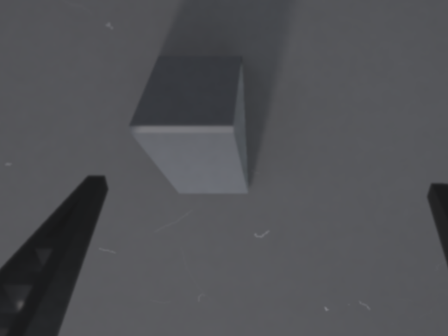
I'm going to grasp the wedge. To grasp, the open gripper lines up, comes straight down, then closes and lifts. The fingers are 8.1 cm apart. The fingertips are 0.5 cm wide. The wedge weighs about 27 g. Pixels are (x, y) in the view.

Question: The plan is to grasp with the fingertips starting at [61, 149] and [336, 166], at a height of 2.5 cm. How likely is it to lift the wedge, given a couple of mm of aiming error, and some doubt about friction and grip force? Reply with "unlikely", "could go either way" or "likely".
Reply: could go either way
